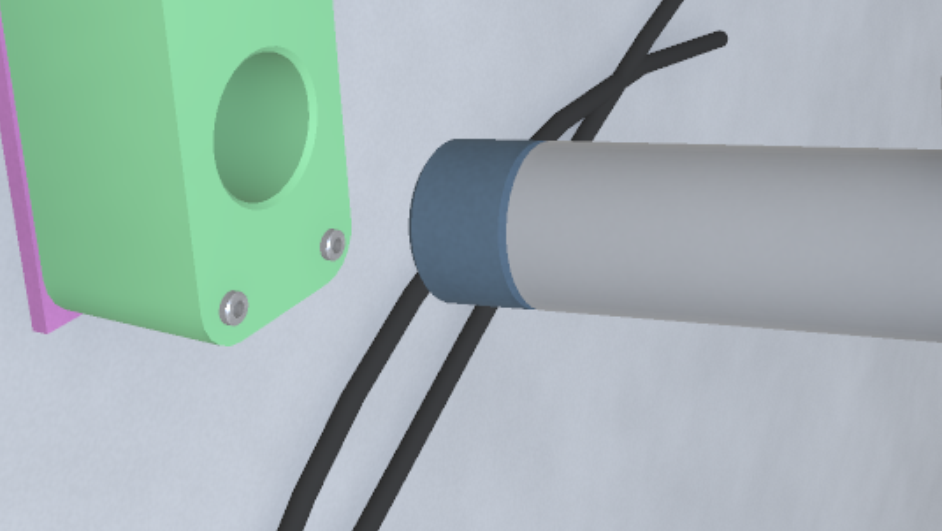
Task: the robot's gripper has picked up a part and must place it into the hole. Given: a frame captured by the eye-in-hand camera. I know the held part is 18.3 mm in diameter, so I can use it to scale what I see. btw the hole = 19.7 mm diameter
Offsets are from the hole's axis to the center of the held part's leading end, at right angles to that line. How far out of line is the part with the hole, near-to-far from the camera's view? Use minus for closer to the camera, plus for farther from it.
-12.3 mm
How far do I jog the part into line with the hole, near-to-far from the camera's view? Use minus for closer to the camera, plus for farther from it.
+12.3 mm
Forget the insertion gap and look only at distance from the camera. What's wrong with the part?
Too close to the camera.
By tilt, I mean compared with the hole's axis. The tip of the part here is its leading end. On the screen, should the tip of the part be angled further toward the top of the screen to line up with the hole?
Yes
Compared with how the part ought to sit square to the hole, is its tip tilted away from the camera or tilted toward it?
Away from the camera
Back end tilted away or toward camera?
toward
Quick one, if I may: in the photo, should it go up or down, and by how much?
Up, 7.3 mm
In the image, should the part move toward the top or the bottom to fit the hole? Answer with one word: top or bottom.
top
